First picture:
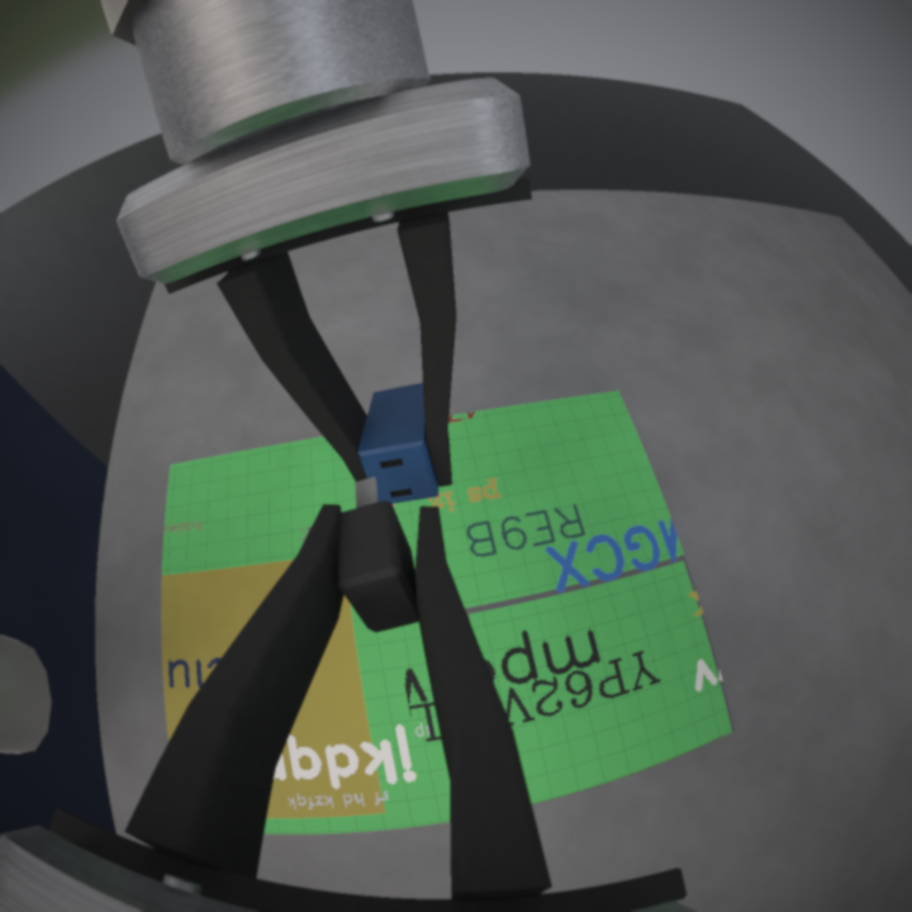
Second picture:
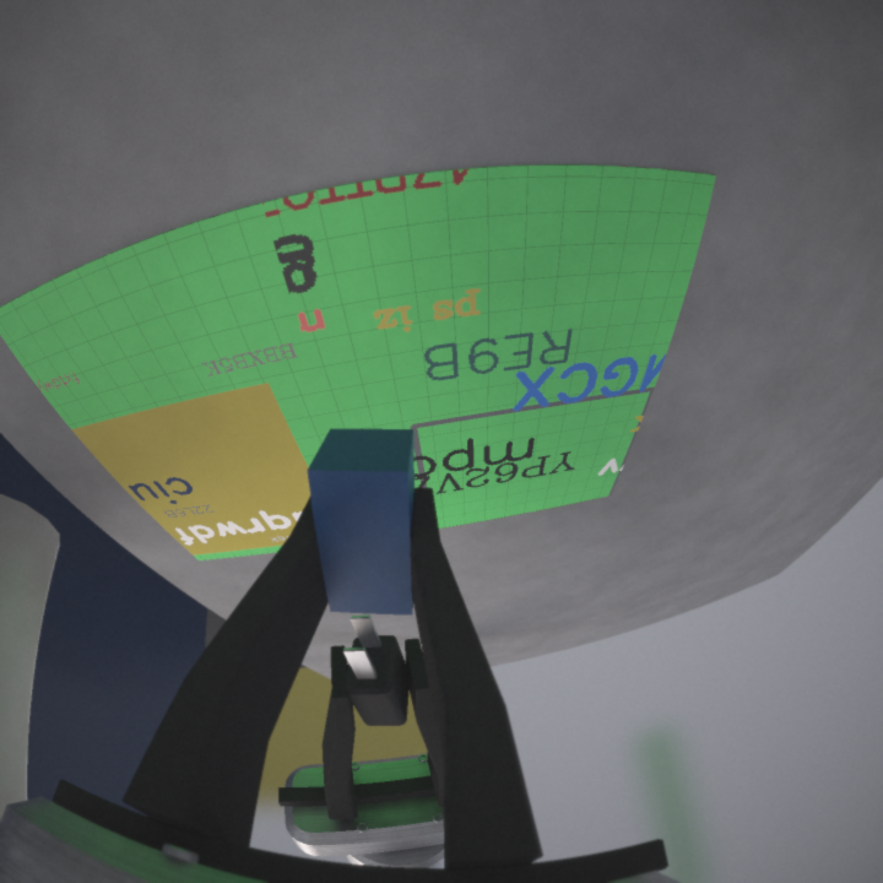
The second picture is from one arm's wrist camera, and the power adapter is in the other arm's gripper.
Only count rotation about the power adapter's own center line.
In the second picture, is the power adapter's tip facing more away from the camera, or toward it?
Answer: Toward
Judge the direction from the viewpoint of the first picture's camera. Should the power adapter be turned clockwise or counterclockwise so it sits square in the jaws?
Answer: Clockwise
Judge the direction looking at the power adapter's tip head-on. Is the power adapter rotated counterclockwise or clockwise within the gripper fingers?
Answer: Clockwise
